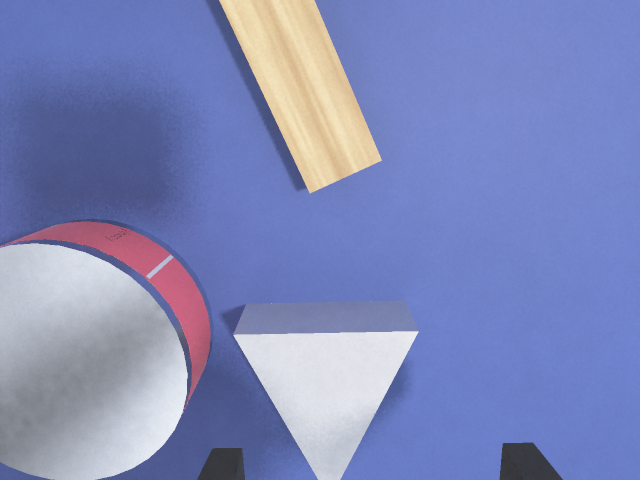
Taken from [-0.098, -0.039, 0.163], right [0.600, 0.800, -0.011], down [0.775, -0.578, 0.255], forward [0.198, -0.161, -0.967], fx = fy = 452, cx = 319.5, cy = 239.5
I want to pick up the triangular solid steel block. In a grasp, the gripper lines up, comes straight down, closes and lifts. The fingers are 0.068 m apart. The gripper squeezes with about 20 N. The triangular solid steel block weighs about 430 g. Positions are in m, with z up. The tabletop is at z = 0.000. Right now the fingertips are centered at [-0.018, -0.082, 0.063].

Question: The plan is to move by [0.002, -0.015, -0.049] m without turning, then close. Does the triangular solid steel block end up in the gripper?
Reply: Yes.
